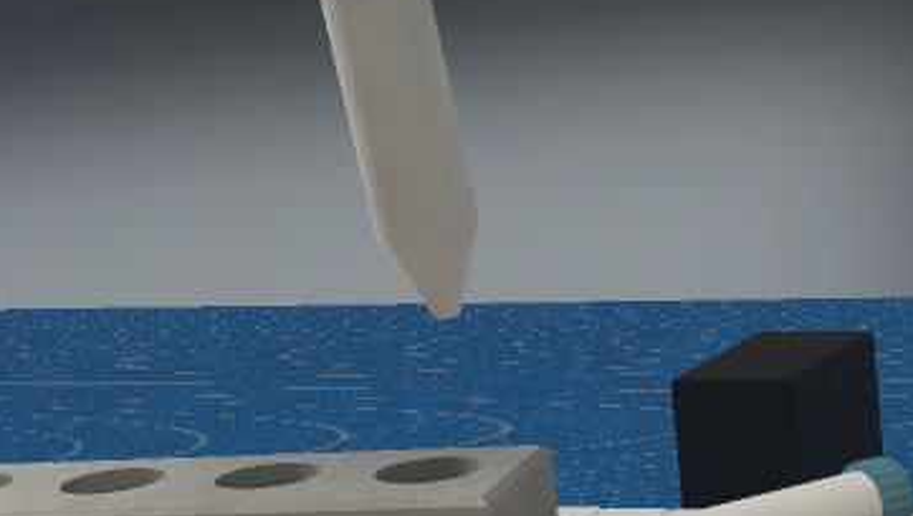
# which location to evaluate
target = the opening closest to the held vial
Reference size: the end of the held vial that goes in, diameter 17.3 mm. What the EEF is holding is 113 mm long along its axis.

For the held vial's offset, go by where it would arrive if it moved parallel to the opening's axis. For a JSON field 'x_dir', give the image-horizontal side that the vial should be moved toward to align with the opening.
left
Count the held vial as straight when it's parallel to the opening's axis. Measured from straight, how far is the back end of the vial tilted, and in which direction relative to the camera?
8°, toward the camera
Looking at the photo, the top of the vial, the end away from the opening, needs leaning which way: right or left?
right
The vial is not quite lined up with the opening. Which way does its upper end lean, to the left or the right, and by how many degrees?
To the left, 6°
